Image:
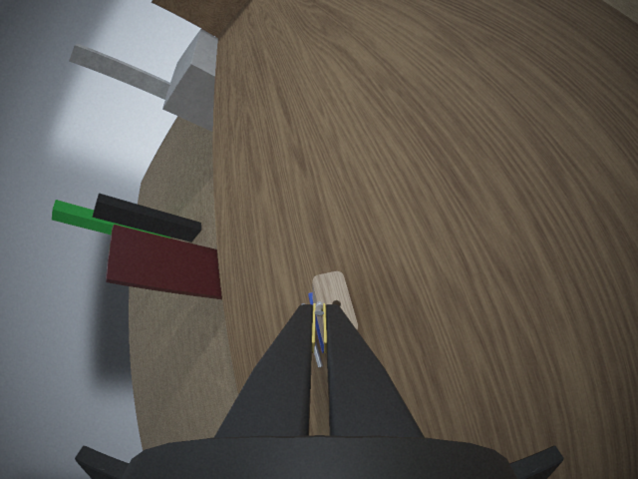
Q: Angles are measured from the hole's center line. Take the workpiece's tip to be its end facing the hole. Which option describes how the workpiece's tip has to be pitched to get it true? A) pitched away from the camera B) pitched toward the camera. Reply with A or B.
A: B
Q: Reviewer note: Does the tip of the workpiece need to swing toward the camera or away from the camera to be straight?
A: The tip needs to swing 20.2° toward the camera.
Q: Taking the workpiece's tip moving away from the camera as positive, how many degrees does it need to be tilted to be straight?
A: -20.2°
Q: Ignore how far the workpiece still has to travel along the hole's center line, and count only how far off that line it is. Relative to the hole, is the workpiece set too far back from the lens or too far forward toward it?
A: Too far forward toward the lens, 2.4 mm.
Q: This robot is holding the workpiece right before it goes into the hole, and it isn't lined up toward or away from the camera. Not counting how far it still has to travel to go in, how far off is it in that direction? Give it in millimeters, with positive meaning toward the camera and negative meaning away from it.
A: +2.4 mm
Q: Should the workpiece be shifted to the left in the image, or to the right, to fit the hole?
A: It should be shifted to the right.
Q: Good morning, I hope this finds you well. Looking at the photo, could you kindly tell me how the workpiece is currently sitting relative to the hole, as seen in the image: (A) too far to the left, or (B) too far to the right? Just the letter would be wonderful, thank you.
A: A
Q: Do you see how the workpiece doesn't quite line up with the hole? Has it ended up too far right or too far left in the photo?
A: It's ended up too far left.
